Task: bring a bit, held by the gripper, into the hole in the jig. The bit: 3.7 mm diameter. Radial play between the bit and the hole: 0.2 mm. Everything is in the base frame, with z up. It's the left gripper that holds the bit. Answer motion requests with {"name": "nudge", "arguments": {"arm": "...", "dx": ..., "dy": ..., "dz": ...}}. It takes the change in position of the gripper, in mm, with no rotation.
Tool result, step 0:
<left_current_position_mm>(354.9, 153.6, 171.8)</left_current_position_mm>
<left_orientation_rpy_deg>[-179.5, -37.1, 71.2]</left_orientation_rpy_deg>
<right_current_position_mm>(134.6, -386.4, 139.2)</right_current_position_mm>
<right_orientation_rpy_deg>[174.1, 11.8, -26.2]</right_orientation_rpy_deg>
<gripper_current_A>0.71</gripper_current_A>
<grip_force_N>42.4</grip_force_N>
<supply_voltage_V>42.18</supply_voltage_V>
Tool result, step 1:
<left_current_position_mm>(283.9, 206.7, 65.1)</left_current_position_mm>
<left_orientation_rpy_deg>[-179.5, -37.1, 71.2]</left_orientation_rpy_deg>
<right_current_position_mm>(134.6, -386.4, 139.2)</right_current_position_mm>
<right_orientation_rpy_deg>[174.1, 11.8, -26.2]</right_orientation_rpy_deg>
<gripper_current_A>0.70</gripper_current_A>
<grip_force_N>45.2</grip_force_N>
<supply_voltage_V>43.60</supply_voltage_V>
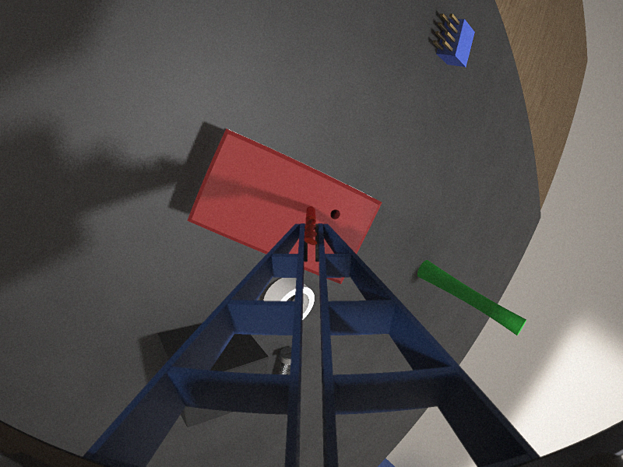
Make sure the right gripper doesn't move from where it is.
{"name": "nudge", "arguments": {"arm": "right", "dx": 0.0, "dy": 0.0, "dz": 0.0}}

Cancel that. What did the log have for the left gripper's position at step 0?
(354.9, 153.6, 171.8)
